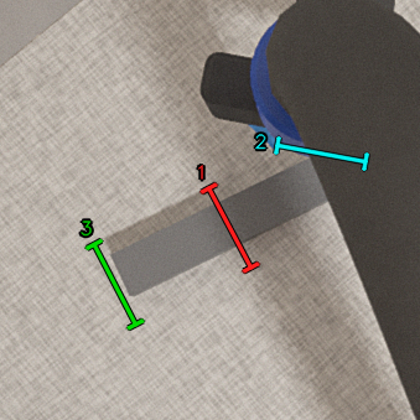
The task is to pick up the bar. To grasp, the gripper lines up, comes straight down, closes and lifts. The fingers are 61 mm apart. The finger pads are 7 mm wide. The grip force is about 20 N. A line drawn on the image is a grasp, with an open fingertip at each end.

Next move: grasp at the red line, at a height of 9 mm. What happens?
It's held firmly, and lifts cleanly.
